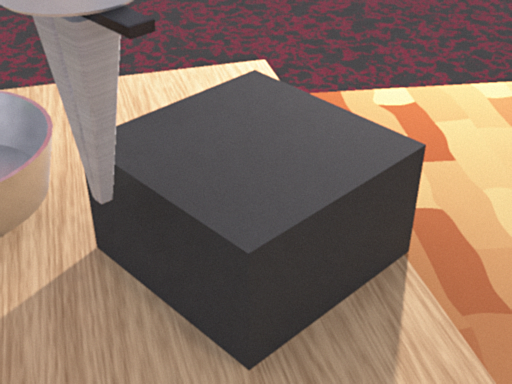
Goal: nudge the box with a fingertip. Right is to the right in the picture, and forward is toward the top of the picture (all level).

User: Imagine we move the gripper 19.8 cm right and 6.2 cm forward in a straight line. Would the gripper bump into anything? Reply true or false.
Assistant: true
